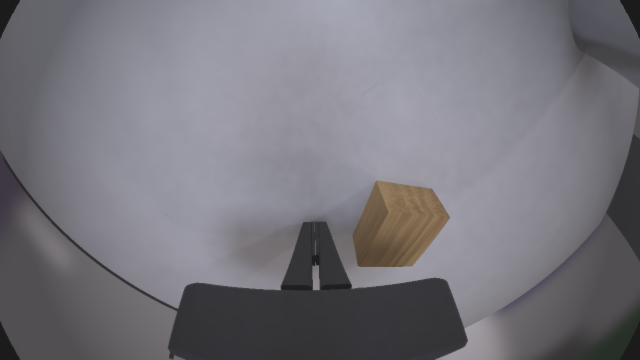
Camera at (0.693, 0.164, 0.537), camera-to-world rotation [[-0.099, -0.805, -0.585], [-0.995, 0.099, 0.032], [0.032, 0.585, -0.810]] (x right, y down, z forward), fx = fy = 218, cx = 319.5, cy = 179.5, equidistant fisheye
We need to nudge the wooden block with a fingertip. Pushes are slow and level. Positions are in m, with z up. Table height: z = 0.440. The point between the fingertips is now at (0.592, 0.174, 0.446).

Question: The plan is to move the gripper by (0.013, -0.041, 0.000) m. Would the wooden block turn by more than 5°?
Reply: Yes.

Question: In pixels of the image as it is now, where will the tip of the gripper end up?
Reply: (381, 204)

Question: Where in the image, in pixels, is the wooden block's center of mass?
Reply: (397, 228)
